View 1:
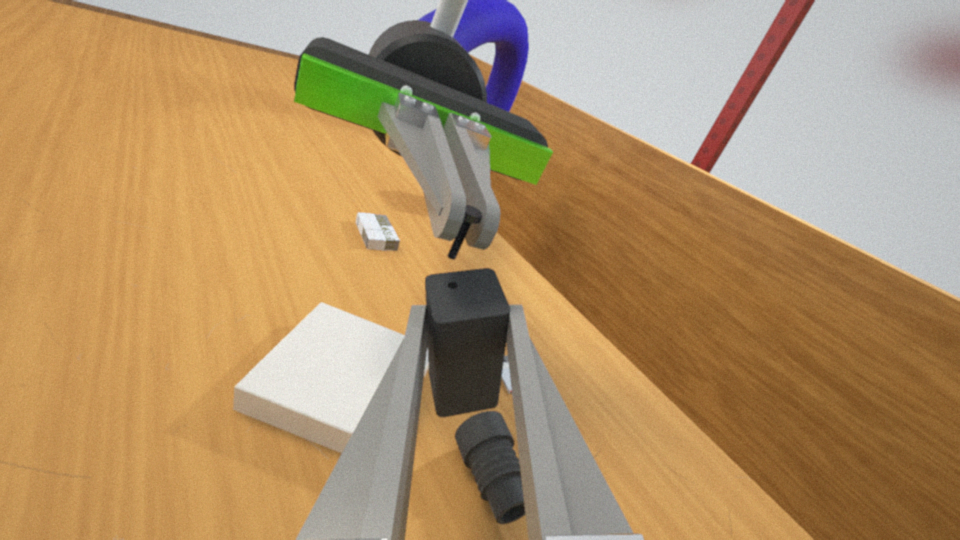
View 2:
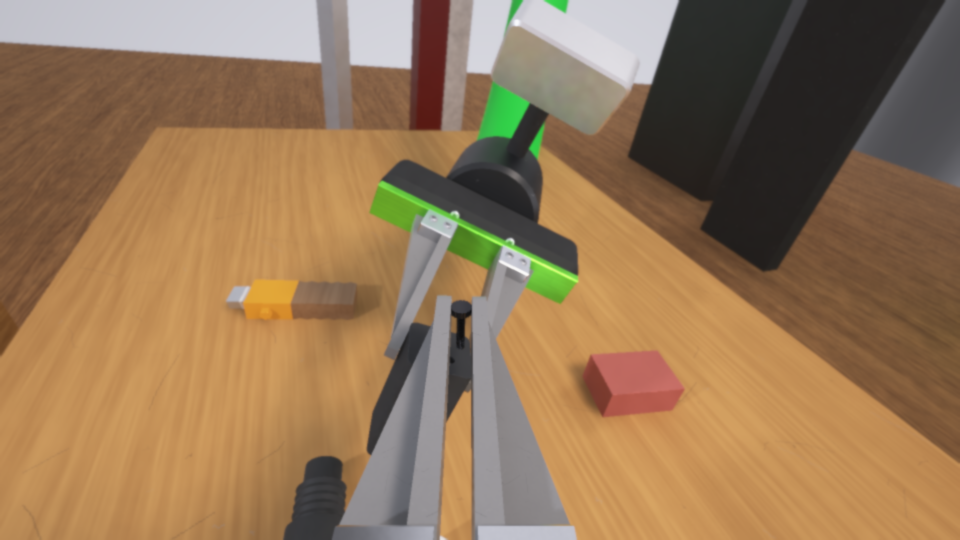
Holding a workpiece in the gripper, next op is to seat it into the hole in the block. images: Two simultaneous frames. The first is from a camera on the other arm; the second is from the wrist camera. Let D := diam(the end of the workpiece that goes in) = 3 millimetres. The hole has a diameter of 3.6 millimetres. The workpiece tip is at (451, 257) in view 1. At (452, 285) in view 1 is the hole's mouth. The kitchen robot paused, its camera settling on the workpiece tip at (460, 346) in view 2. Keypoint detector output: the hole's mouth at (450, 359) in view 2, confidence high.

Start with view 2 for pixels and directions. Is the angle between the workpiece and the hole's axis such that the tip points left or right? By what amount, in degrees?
Right, 19.3 degrees

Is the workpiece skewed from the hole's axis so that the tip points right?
Yes

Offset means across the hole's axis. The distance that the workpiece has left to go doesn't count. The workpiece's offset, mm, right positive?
1.0 mm

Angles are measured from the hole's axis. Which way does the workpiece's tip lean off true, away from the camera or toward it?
Away

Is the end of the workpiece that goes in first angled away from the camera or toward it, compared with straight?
away

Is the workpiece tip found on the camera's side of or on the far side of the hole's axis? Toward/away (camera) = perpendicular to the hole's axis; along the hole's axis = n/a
Camera's side

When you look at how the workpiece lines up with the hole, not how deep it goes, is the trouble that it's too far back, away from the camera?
No
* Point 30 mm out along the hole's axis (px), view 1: (453, 205)
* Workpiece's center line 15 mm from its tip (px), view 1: (469, 217)
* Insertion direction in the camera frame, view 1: [-0.05, 0.78, 0.62]
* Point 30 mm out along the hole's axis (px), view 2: (483, 294)
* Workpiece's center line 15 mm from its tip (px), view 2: (461, 312)
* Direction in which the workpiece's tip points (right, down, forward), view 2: [-0.05, 0.85, 0.53]
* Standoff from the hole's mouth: 9.2 mm
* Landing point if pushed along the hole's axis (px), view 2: (450, 365)
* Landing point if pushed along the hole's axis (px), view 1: (451, 279)
